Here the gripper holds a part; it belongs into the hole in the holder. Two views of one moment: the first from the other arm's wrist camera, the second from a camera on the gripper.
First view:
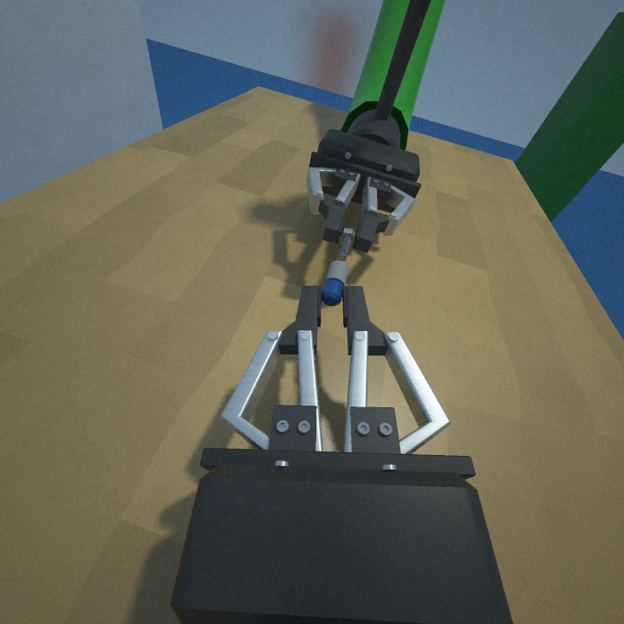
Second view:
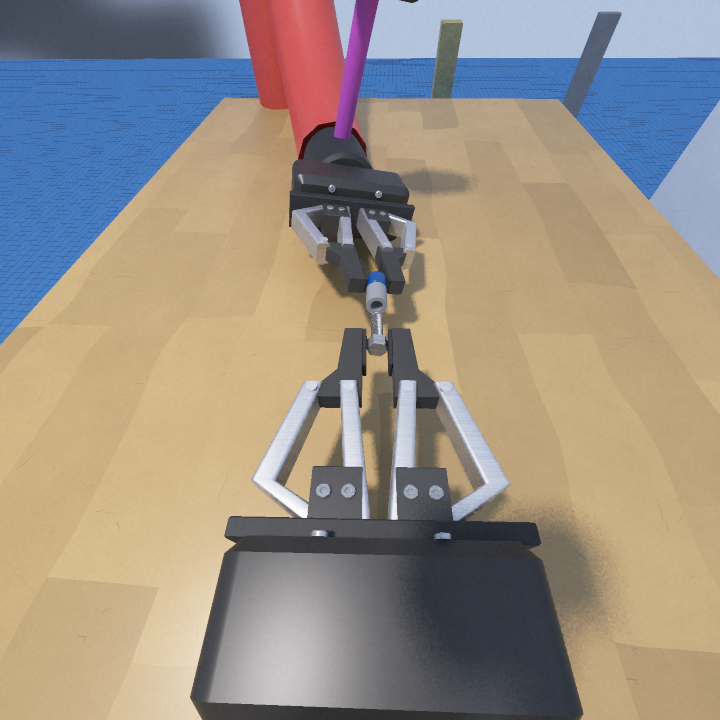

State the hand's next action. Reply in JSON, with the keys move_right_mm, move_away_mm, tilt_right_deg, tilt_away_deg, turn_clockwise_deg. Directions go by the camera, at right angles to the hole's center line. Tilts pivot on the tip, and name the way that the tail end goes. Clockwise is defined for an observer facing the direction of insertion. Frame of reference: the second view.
{"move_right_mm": 0.0, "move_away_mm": 0.0, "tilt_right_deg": 0, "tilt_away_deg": 0, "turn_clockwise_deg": 0}
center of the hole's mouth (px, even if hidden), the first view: (339, 267)
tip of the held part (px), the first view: (341, 258)
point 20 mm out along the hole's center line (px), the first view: (345, 246)
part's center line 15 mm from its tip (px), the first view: (346, 242)
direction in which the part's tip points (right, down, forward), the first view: [-0.24, 0.77, -0.58]
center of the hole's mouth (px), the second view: (376, 306)
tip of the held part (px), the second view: (376, 316)
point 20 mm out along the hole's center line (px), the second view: (377, 331)
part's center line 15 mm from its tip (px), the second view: (377, 336)
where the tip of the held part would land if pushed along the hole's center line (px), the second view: (376, 306)
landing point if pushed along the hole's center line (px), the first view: (339, 267)
